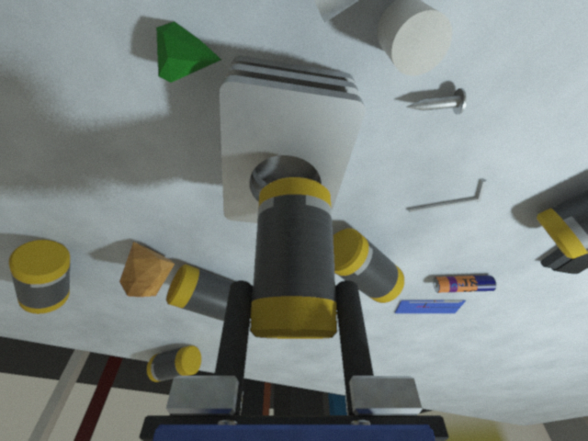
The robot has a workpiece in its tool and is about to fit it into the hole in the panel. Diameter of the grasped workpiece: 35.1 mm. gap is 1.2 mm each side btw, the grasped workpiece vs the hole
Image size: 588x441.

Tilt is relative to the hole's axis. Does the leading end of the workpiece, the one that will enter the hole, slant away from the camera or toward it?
toward

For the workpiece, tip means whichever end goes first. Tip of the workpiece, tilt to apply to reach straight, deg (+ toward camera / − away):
-19.7°

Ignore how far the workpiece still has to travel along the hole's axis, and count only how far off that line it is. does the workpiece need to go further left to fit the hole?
yes

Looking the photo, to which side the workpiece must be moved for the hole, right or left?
Left

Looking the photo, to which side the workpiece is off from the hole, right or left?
Right

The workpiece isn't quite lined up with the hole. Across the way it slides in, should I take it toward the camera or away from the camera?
away

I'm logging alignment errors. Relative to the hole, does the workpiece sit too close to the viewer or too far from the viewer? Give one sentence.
It sits too close to the viewer.
